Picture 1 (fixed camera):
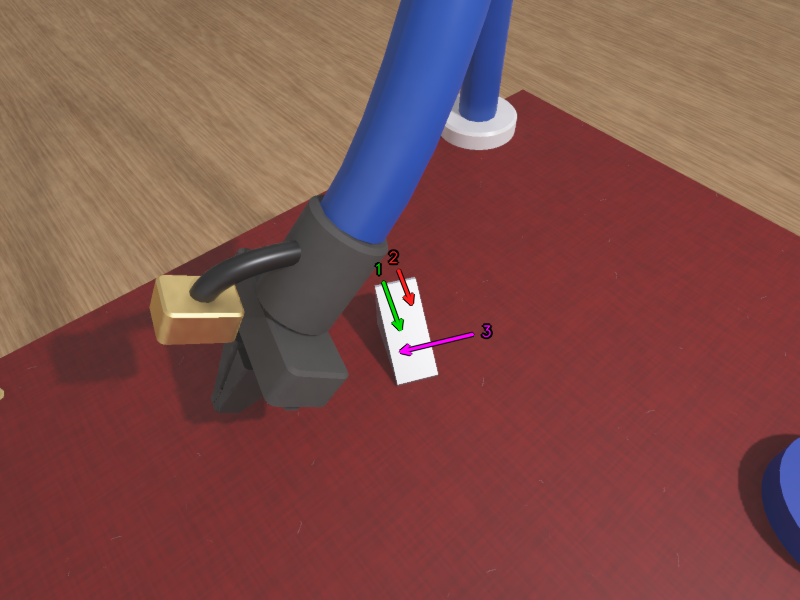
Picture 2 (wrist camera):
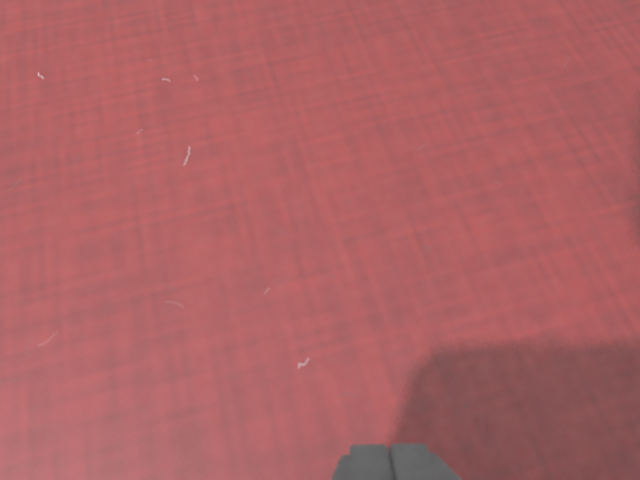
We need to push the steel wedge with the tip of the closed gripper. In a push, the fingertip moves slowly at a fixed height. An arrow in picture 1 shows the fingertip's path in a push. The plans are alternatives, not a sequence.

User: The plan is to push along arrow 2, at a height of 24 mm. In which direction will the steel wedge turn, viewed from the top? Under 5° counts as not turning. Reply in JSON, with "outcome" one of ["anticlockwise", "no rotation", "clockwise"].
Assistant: {"outcome": "clockwise"}

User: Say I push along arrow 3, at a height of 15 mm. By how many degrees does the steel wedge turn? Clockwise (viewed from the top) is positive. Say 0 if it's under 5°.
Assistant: 46
